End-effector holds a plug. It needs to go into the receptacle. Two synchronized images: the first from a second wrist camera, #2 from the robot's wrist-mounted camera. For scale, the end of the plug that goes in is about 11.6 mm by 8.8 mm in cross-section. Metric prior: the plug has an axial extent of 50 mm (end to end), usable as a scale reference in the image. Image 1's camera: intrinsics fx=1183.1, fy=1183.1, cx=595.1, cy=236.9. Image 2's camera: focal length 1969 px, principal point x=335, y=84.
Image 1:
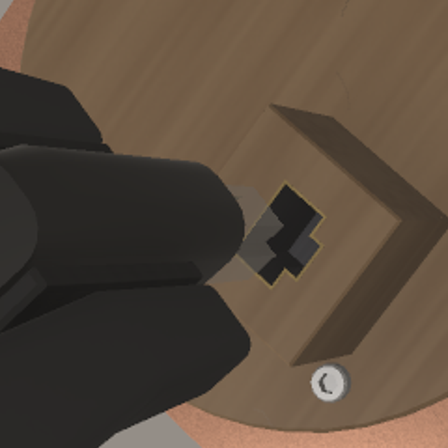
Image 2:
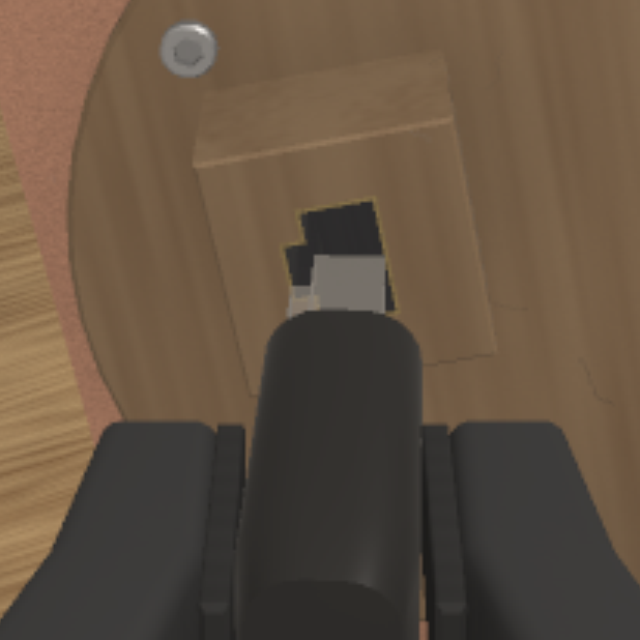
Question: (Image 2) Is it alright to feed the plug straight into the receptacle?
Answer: No. Swing the plug's rear end 2.6° to the right and 2.0° nearer to the camera, pivoting on its tip. Roll it 11.1° anticlockwise, as seen from its rear end. Then guide it straight in.
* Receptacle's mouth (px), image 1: x=278, y=235
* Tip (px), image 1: x=237, y=234
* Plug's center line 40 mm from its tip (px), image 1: x=37, y=238
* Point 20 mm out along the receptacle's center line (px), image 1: x=196, y=234
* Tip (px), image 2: x=350, y=309
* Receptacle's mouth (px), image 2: x=348, y=262
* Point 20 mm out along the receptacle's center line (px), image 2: x=349, y=362
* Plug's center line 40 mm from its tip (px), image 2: x=329, y=574
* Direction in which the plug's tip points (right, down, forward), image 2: [0.05, -0.39, 0.92]
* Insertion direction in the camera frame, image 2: [0.00, -0.36, 0.93]
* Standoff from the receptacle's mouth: 10 mm
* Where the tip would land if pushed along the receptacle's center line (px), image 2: x=349, y=261
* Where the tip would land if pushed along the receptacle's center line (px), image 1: x=277, y=235

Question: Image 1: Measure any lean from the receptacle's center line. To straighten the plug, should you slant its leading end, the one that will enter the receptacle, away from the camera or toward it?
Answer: toward
